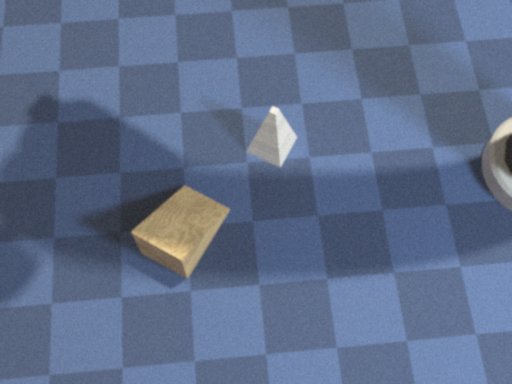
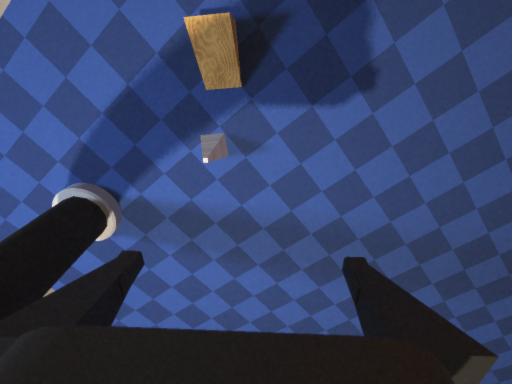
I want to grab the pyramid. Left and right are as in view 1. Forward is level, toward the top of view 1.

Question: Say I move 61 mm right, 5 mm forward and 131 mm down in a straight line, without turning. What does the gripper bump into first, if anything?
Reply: Nothing
